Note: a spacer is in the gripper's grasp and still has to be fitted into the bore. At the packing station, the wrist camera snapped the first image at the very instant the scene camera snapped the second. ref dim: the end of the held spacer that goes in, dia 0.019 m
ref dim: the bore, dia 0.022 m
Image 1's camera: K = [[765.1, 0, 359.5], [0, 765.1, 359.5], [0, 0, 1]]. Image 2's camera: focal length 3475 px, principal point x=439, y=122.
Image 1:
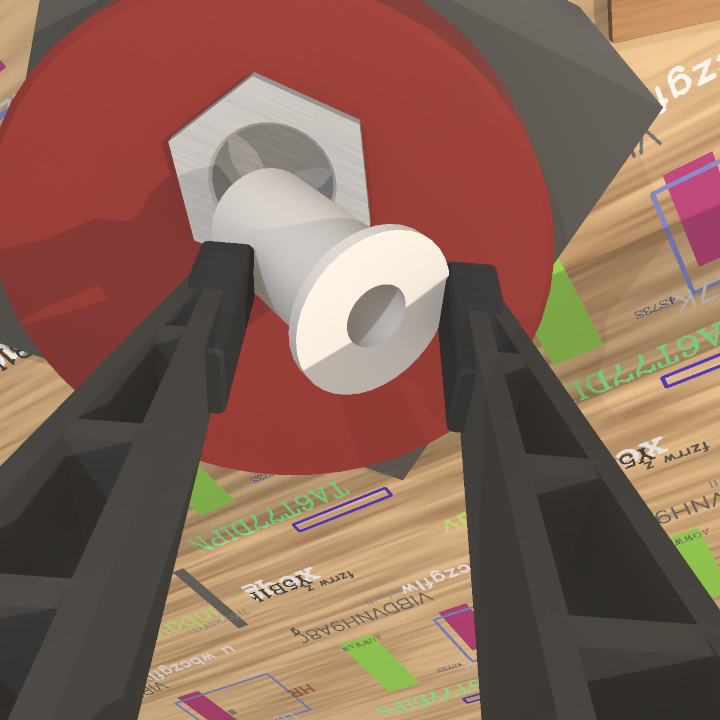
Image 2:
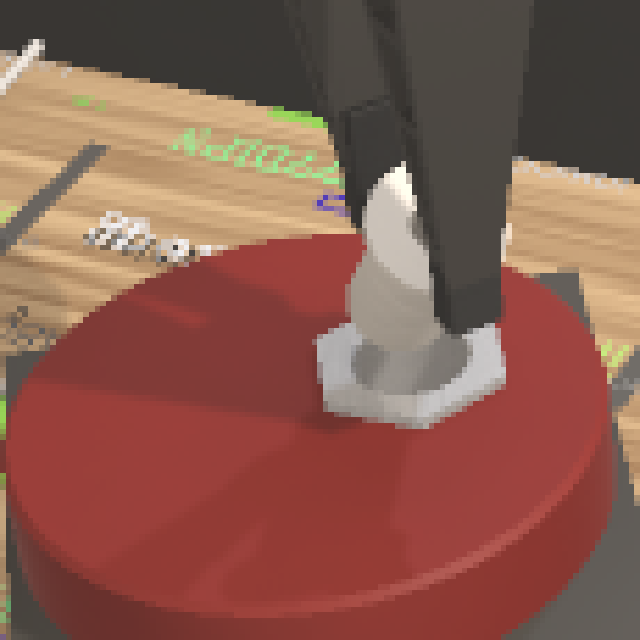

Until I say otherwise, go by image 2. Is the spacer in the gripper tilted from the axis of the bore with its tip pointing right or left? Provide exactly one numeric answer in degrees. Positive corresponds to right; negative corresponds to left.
-15

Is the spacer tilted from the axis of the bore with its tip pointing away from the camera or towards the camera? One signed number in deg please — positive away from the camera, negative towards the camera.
32

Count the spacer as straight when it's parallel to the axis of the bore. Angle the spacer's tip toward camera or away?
toward
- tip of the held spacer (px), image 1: x=263, y=222
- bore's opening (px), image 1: x=272, y=185
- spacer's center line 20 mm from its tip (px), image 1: x=325, y=273
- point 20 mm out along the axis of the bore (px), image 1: x=257, y=238
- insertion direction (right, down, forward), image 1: [0.03, -0.61, 0.80]
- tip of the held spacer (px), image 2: x=397, y=303
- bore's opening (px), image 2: x=409, y=356
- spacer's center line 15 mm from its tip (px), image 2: x=414, y=270
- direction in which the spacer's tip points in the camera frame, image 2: [-0.21, 0.44, 0.87]
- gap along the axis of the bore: 12.5 mm
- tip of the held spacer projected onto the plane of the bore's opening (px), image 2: x=404, y=358
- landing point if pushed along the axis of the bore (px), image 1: x=272, y=190
